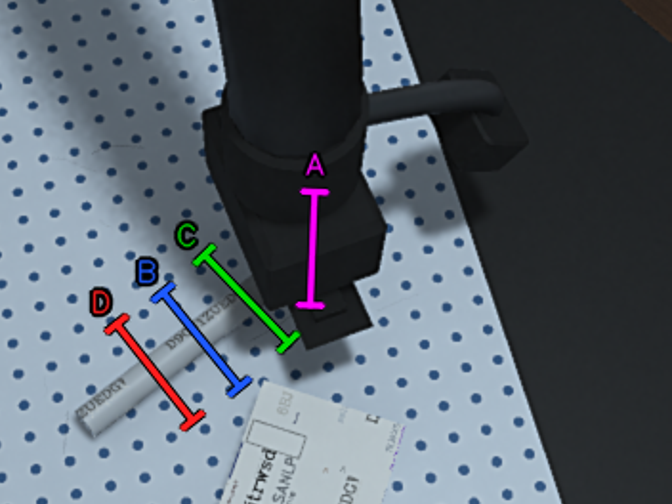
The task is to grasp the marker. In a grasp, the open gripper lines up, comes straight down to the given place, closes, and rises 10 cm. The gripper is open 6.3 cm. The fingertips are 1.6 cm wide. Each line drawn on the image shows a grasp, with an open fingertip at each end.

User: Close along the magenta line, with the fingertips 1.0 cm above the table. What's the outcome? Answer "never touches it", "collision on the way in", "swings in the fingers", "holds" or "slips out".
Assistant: slips out
